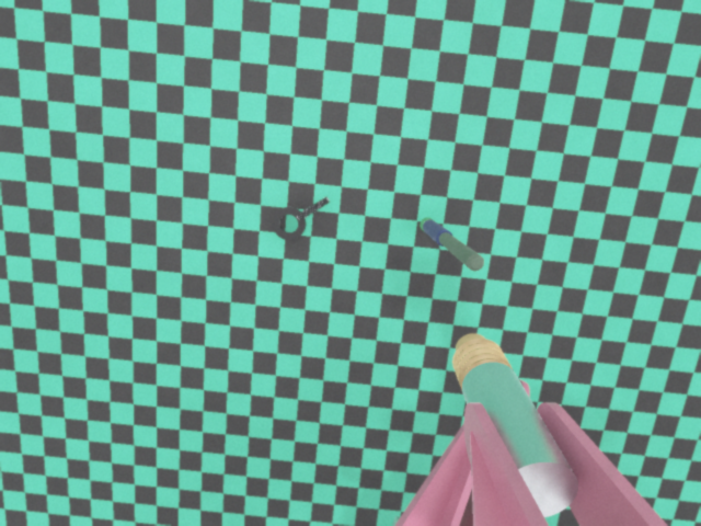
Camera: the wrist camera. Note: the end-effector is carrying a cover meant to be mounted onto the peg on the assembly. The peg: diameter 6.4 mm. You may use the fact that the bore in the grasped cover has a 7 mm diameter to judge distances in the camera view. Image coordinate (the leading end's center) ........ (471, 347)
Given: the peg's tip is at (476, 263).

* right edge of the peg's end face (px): (481, 263)
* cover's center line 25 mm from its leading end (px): (492, 391)
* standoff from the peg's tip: 7 mm
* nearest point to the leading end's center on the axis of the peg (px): (482, 267)
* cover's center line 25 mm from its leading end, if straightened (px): (493, 380)
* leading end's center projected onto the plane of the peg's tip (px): (466, 339)

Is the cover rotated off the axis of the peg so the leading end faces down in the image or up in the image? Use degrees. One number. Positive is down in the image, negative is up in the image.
-9

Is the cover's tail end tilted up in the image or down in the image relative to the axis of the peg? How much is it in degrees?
9° down

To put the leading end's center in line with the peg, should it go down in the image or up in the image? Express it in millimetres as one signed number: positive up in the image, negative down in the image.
30

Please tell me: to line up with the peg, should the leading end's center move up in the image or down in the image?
up

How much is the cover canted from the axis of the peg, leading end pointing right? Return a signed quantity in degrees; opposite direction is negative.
-1
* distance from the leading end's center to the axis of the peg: 30 mm
